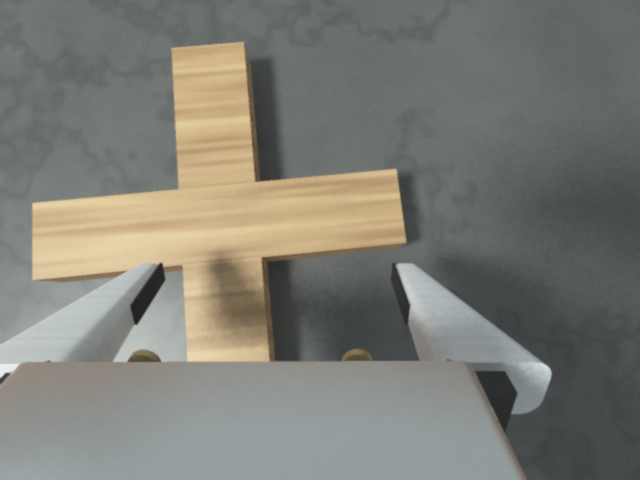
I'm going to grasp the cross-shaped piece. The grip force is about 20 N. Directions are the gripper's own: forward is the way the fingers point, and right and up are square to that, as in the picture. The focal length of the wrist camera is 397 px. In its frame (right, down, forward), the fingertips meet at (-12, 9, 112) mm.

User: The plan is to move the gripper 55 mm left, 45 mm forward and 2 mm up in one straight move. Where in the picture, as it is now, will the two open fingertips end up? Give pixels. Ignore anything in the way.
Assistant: (55, 206) and (225, 207)

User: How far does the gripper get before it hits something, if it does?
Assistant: About 44 mm

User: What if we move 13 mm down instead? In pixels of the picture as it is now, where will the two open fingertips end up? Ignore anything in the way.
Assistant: (171, 309) and (387, 309)

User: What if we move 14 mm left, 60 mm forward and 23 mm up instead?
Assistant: (169, 140) and (333, 141)
